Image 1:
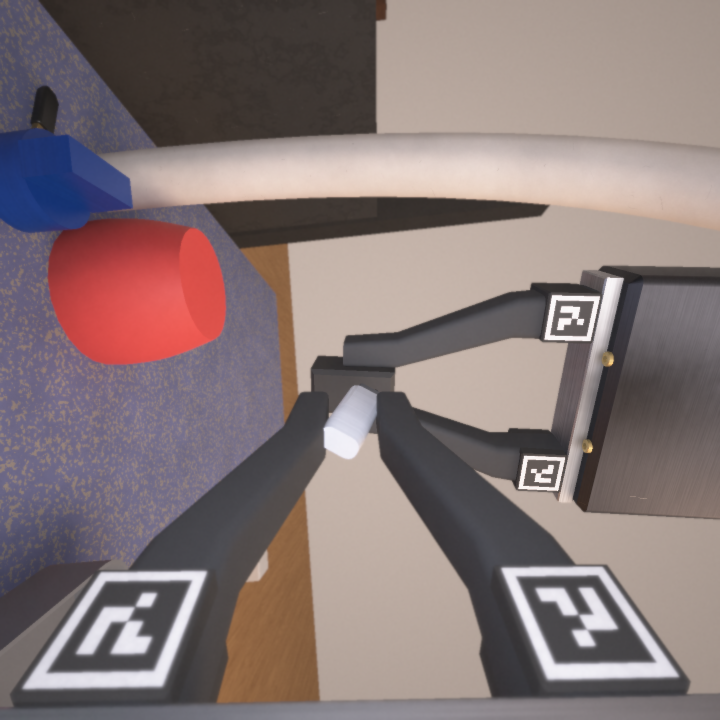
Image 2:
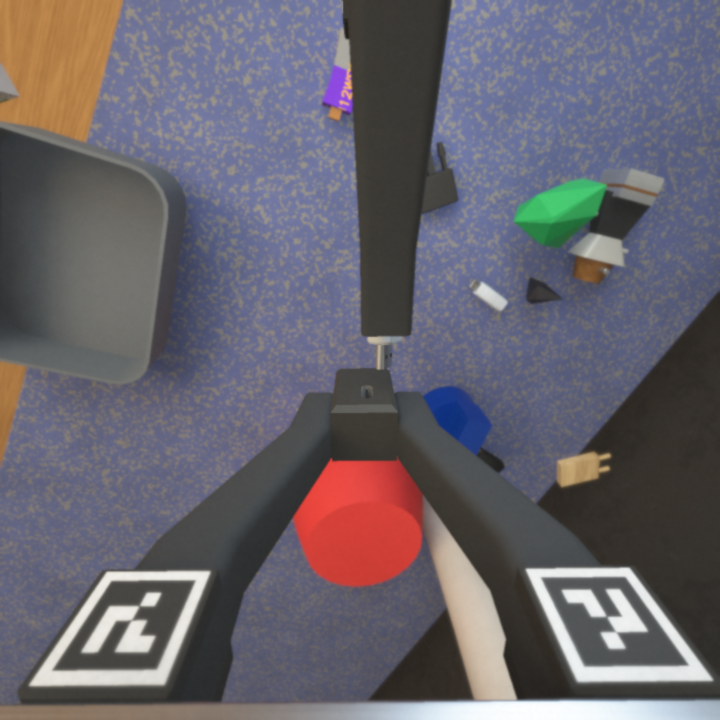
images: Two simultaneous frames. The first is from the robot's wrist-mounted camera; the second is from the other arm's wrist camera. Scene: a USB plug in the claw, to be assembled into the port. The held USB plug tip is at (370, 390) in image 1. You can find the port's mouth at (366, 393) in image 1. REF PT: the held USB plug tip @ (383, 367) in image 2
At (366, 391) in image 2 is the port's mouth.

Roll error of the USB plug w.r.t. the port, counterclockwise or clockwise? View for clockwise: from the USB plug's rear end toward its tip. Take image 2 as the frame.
clockwise
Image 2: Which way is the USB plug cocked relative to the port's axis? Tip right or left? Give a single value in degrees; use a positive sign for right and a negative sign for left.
-1.0
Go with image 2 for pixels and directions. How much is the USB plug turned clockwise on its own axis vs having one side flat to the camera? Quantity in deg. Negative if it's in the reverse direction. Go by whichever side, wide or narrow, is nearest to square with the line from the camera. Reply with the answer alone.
19.9
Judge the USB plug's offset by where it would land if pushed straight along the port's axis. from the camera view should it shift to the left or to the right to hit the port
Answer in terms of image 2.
to the left
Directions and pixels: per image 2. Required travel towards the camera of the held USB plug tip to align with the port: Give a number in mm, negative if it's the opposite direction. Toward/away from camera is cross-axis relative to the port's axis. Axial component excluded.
-1.6
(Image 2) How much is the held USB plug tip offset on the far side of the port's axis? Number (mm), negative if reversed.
-1.6
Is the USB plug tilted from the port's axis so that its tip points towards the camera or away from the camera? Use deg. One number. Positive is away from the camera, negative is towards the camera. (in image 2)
-9.1
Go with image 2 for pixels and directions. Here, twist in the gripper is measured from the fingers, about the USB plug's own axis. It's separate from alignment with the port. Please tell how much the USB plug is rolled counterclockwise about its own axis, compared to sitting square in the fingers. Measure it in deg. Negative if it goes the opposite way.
-23.9
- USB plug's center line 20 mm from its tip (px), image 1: (354, 416)
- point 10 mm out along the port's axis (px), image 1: (364, 405)
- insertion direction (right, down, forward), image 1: [0.10, -0.35, 0.93]
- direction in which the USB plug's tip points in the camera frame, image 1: [0.25, -0.31, 0.92]
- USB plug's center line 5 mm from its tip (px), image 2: (384, 349)
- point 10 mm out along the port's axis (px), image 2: (366, 357)
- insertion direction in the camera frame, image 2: [0.01, 0.95, 0.32]
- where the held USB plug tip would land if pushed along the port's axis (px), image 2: (383, 394)
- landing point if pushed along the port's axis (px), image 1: (371, 381)
